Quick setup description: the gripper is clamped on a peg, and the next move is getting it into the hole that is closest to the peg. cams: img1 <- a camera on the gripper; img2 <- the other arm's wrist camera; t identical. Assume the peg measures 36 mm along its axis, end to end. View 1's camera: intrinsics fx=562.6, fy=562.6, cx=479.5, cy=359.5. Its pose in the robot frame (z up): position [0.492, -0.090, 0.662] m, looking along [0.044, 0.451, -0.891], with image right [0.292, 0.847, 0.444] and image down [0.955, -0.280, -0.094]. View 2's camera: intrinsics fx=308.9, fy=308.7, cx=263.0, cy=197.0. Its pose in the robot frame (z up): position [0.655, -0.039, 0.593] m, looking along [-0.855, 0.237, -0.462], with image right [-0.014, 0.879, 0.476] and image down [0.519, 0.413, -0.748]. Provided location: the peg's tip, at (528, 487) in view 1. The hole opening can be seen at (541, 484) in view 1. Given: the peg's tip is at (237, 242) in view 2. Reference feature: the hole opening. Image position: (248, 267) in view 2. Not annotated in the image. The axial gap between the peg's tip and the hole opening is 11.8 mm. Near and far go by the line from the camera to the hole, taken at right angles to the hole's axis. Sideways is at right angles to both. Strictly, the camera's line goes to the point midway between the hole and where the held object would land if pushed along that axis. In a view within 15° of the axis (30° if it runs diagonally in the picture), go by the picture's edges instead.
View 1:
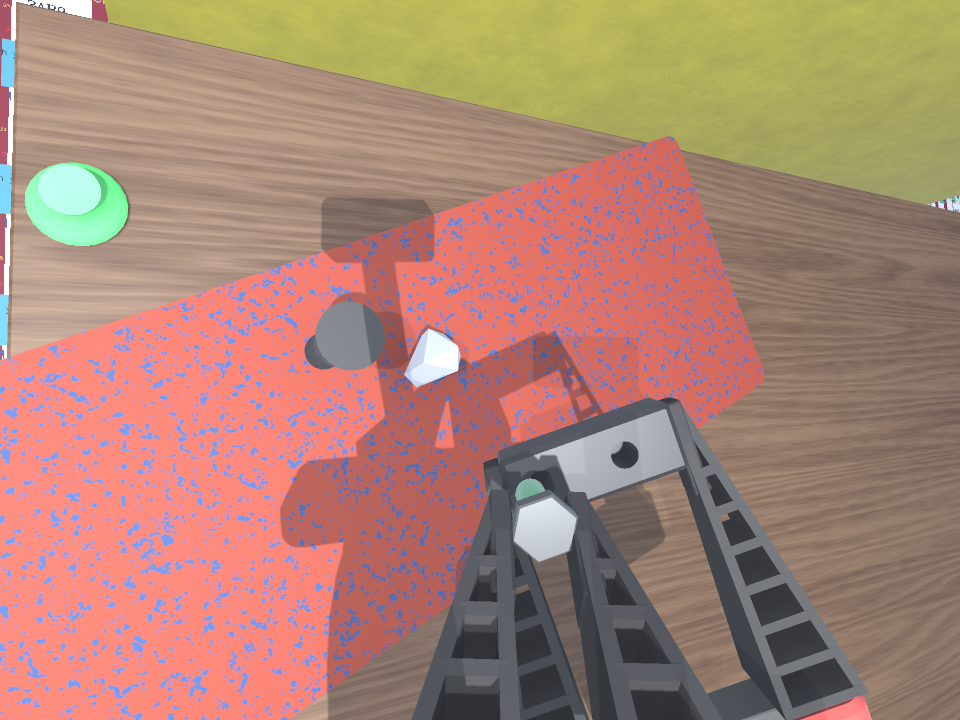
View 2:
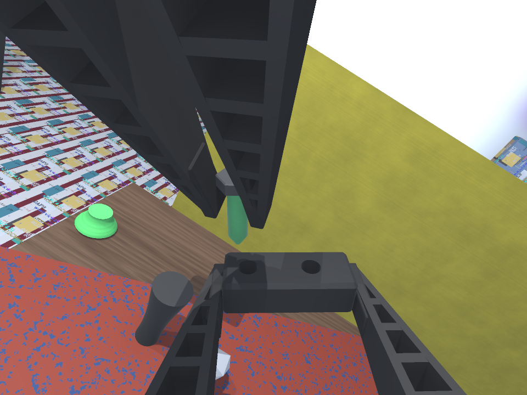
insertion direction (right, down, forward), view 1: [-0.01, -0.04, 1.00]
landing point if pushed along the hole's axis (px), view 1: (524, 478)
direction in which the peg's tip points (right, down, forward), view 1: [-0.04, -0.07, 1.00]
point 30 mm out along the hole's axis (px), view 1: (554, 512)
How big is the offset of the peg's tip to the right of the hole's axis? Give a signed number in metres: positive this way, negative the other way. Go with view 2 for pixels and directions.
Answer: -0.0046
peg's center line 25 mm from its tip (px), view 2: (237, 197)
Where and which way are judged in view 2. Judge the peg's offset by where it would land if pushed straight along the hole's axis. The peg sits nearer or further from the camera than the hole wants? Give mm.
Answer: Further, 4.1 mm.
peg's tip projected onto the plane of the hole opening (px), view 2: (238, 261)
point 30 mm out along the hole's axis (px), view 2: (247, 215)
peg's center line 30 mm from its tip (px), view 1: (541, 521)
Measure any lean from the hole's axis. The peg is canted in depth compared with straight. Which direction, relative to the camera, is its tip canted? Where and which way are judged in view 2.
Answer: Away from the camera
